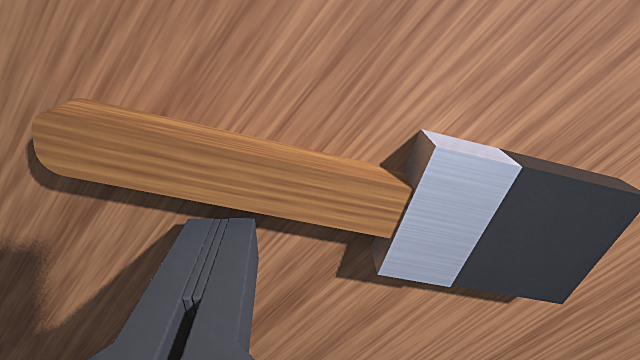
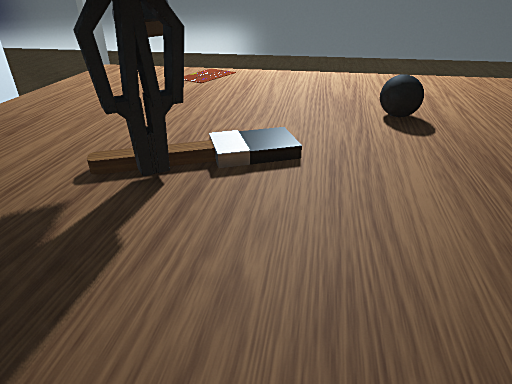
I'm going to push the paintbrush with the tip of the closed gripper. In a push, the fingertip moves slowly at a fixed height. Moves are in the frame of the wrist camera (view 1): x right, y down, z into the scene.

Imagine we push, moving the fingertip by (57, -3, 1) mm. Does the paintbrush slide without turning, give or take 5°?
Yes.
